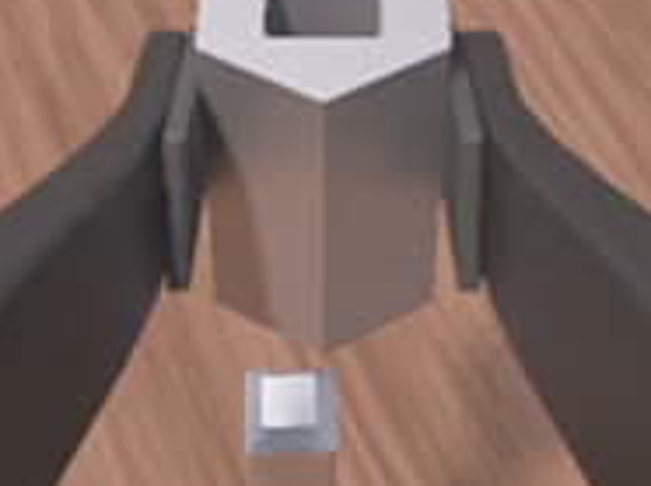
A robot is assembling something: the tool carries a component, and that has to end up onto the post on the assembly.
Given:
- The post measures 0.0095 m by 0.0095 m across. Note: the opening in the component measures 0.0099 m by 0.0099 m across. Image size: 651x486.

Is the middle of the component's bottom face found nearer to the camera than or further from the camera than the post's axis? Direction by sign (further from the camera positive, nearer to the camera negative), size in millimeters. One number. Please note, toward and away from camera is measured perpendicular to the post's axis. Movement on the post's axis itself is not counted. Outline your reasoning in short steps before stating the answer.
Lower end at (324, 252), post at (289, 400)
Gap along the axis ≈ 22.4 mm
Pushed straight on, it lands at (323, 369)
Its miss has a component of 31.0 px further from the camera
Scale that way ≈ 8.79 px/mm
Offset = 31.0 / 8.79 = 3.5 mm
=> 3.5
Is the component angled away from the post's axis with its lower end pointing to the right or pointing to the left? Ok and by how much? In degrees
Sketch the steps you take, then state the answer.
Lower end at (324, 252)
30 mm back along its center line: (323, 29)
If it were straight, that would be at (325, 53)
The difference has a component of 1.4 px to the left
At about 11.84 px/mm, that's 1.4 / 11.84 = 0.1 mm
Its back end leans asin(0.1 / 30) = 0° that way
=> 0°
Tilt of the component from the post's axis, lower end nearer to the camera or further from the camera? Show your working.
If it were straight, the component would be seen about 33° from end-on
It's seen about 38° from end-on
Its back end leans 38 - 33 = 5° further from the camera, so its lower end points nearer to the camera
=> nearer
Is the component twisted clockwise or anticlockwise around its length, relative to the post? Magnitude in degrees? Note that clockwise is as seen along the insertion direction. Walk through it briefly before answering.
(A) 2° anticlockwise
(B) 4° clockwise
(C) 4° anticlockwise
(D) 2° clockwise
Across its lower end, its midline runs from (217, 252) to (430, 251)
Matched to the post, that would run from (217, 255) to (430, 248)
So it's rolled about 2° clockwise
=> D
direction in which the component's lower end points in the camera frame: [0.00, 0.79, 0.62]
